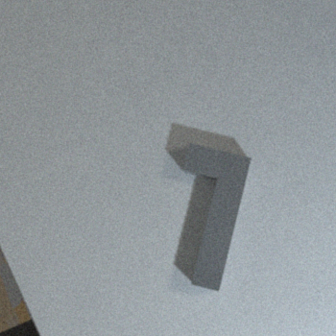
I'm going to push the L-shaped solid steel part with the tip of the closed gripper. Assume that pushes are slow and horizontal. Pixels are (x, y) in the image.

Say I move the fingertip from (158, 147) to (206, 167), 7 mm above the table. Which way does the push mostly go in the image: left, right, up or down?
right

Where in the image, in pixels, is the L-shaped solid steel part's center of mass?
(217, 208)

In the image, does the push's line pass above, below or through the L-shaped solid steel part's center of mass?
Above it

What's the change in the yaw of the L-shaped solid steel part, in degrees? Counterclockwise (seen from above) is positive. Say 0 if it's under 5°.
-19
